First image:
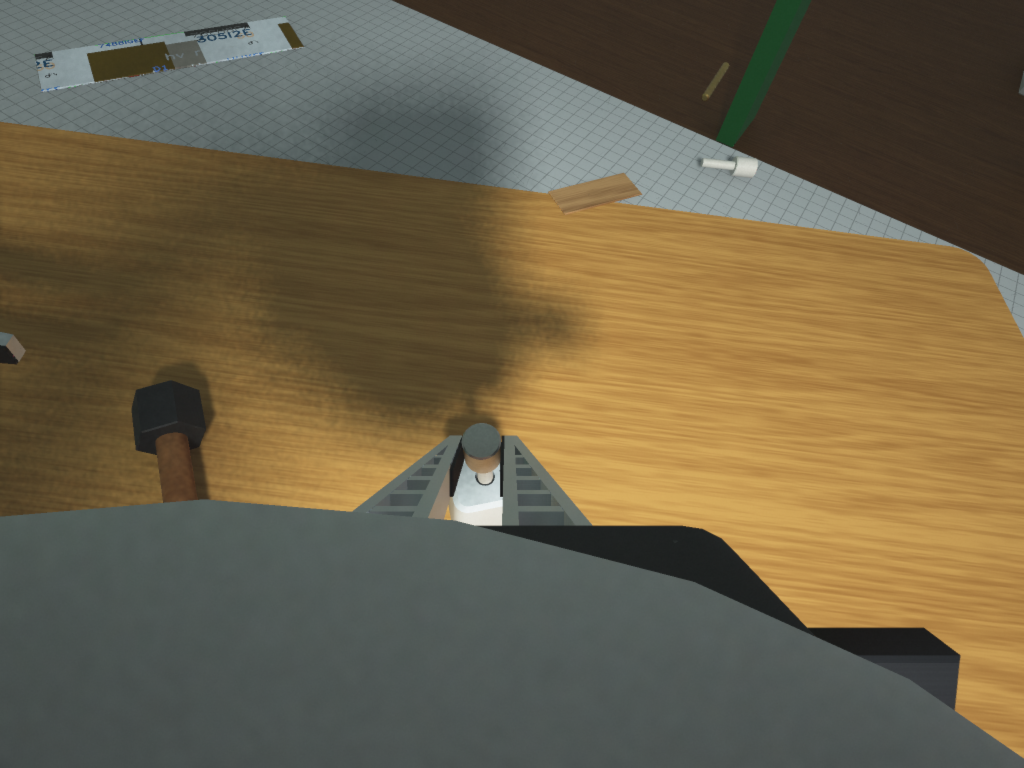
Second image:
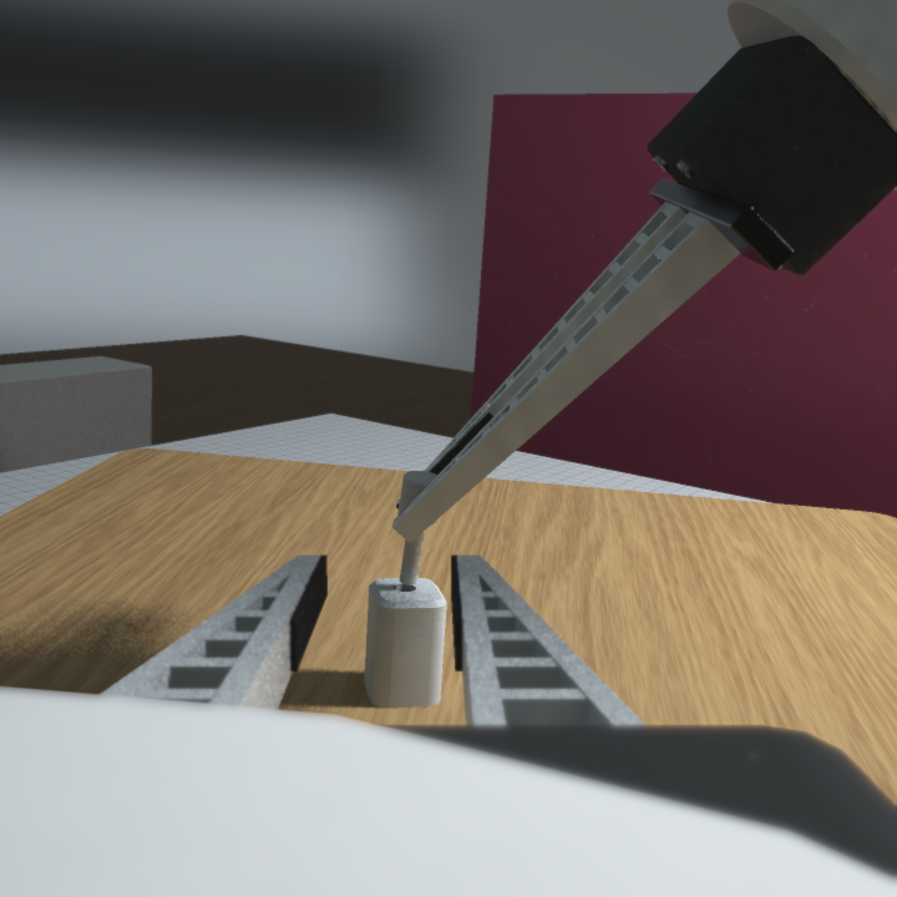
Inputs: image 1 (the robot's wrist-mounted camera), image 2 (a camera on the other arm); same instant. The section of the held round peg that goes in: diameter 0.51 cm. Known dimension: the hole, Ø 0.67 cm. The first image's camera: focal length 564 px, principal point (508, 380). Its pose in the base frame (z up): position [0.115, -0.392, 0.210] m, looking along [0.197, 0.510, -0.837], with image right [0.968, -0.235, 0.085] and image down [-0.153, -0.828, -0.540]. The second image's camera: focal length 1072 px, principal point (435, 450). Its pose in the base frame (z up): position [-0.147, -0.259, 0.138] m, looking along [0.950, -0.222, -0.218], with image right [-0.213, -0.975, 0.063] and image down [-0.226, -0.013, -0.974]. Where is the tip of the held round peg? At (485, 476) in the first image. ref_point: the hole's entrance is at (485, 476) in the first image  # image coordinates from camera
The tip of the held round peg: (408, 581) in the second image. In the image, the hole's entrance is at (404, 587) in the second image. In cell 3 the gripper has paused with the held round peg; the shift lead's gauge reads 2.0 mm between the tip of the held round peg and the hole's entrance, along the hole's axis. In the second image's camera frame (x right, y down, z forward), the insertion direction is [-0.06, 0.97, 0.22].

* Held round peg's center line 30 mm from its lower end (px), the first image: (481, 443)
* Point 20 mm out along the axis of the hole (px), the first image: (488, 450)
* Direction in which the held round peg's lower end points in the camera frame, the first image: [0.00, 0.47, 0.88]
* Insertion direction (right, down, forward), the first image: [-0.08, 0.54, 0.84]
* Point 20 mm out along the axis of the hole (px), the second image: (408, 521)
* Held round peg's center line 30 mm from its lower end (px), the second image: (422, 484)
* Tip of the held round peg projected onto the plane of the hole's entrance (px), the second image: (407, 587)
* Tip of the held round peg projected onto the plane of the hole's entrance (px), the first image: (485, 479)

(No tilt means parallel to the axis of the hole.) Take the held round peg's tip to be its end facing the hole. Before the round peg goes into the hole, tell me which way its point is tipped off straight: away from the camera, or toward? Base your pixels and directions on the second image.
Away

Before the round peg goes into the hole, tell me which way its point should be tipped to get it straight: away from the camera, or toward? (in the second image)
Toward

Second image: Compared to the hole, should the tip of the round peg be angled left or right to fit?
Right.
